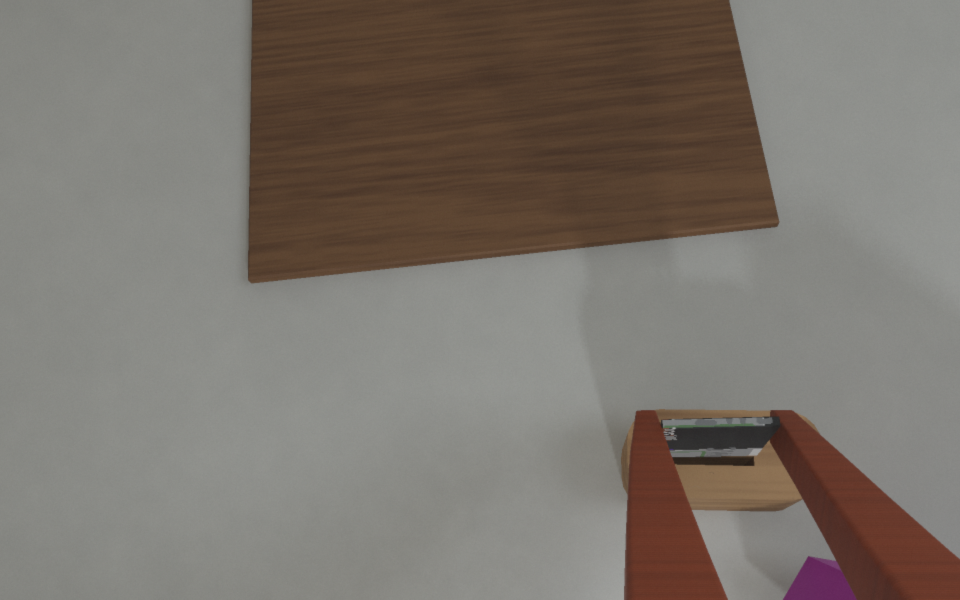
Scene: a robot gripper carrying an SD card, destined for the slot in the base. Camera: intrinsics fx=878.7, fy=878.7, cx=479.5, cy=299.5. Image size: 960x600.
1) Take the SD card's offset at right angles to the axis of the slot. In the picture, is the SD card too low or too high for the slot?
It's too high in the picture.

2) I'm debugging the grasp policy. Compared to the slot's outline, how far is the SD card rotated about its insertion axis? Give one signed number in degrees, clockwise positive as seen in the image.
-1.5°

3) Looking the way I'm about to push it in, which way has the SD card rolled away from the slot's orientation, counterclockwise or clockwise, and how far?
Counterclockwise, 1.5°.

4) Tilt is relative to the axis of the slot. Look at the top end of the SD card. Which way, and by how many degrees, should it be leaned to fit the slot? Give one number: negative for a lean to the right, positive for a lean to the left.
-3.1°

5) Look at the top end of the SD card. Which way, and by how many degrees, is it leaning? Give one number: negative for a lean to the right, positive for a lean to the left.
+3.1°
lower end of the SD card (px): (704,452)
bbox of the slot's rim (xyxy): [654, 454, 754, 466]
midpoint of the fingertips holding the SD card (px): (711,423)
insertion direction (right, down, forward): [0.08, 0.35, 0.93]
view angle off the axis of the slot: 13.9°
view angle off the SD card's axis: 12.6°

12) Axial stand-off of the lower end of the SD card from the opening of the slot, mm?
Hard to tell when looking along the axis: roughly 0 to 15 mm. A side view would settle it.
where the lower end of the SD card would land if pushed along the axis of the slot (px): (701,457)
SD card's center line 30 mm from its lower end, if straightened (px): (727,424)
